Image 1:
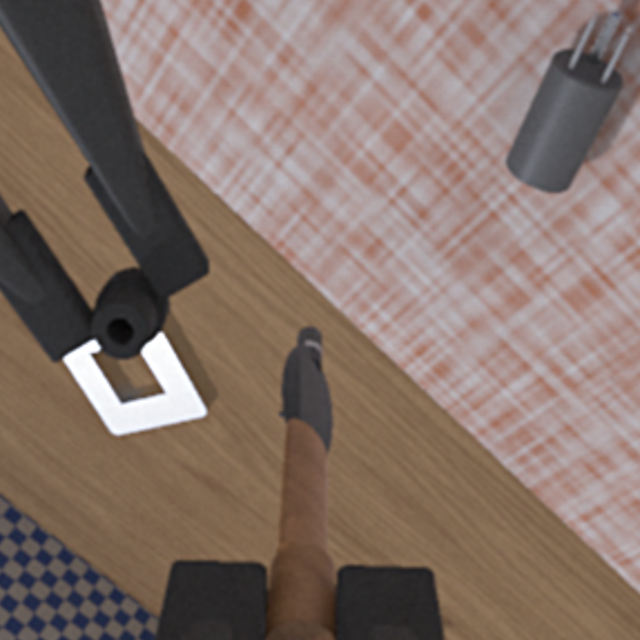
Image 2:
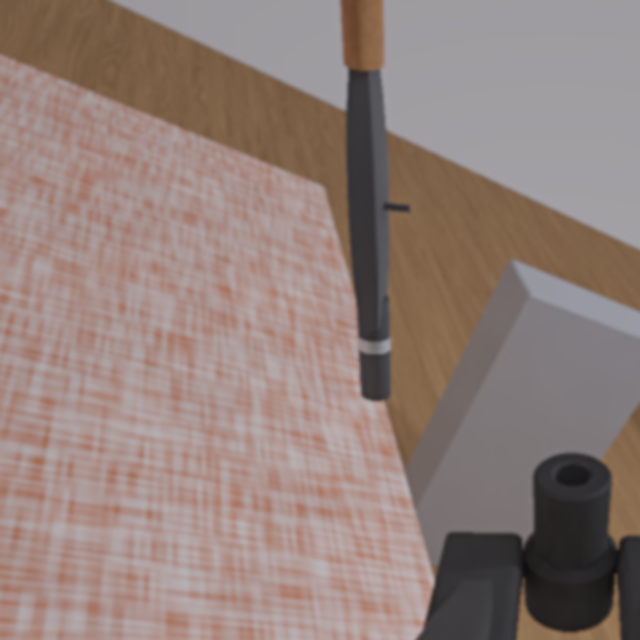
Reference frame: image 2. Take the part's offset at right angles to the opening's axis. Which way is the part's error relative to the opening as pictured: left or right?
Left
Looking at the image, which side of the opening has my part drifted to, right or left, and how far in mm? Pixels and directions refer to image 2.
Left, 25.6 mm
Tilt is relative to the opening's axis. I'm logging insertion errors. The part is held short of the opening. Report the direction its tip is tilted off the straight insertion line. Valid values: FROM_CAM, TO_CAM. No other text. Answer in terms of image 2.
TO_CAM
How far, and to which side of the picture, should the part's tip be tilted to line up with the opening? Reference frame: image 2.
6° to the right
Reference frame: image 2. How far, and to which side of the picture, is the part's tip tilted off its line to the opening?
6° to the left
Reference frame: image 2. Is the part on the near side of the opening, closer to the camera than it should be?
No
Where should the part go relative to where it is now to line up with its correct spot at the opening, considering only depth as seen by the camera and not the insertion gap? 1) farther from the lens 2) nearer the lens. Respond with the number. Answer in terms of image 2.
2
